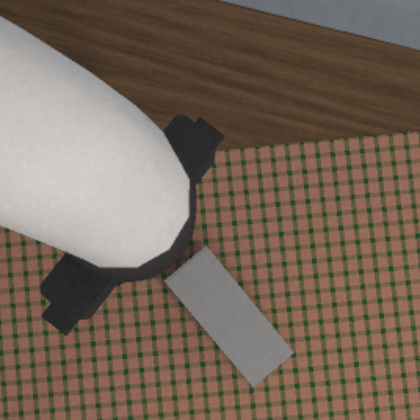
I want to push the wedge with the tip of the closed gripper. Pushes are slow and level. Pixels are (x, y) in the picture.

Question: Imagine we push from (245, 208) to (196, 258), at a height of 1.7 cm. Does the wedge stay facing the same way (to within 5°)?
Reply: No
